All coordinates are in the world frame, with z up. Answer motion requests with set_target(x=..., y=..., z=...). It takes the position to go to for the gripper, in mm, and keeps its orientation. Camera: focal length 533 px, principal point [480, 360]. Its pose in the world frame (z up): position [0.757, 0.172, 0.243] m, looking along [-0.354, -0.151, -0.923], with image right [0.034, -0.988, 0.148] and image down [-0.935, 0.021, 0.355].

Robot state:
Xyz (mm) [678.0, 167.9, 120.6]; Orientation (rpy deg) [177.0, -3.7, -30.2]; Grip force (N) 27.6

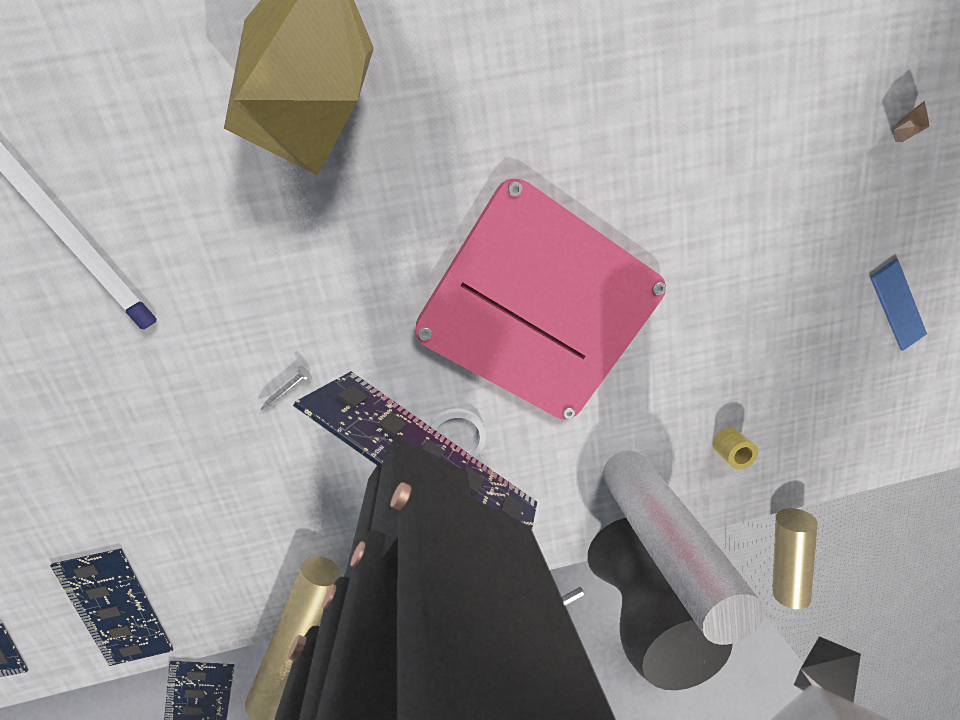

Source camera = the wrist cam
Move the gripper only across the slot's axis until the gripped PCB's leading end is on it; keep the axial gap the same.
set_target(x=688.9, y=121.3, z=120.6)
